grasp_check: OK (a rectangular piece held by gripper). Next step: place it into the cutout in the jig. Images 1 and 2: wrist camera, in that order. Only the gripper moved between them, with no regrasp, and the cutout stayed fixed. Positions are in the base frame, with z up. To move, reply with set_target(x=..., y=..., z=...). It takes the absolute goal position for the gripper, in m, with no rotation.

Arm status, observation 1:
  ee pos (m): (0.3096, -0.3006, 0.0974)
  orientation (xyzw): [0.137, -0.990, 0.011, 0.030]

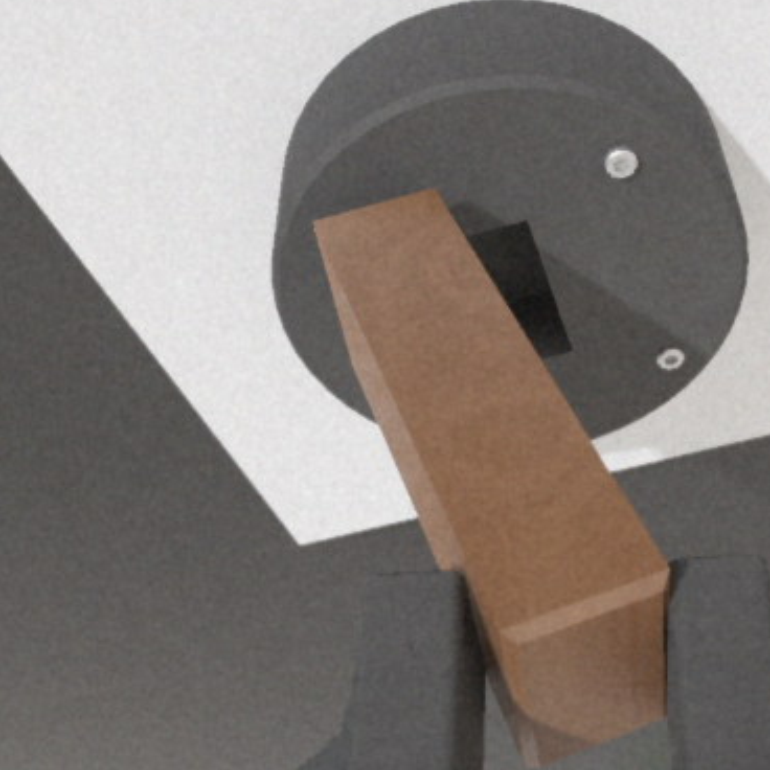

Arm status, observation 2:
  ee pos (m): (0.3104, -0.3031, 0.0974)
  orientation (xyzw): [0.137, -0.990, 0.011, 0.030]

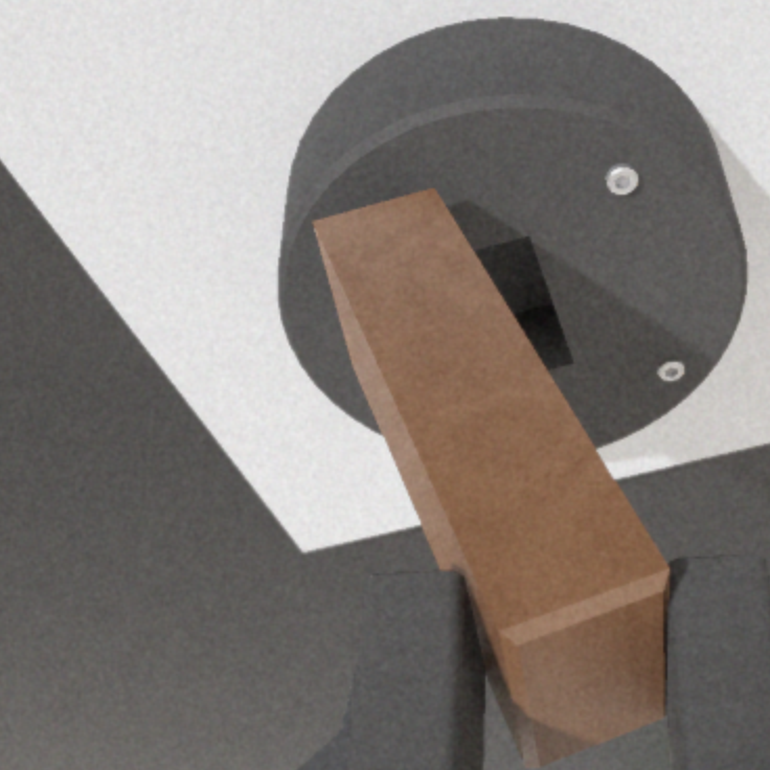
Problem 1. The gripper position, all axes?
(0.3104, -0.3031, 0.0974)
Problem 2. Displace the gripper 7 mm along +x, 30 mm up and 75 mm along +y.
set_target(x=0.3174, y=-0.2281, z=0.1274)
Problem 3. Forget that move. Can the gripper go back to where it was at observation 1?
set_target(x=0.3096, y=-0.3006, z=0.0974)
